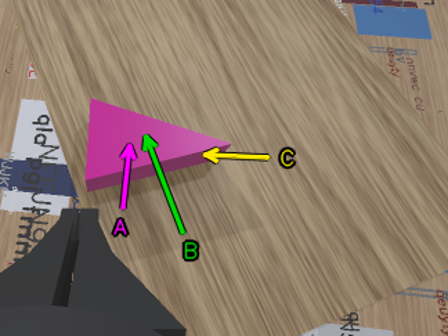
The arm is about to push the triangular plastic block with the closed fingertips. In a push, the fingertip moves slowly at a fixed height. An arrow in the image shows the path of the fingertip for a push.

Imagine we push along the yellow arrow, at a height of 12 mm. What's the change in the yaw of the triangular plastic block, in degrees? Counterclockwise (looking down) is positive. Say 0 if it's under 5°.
0
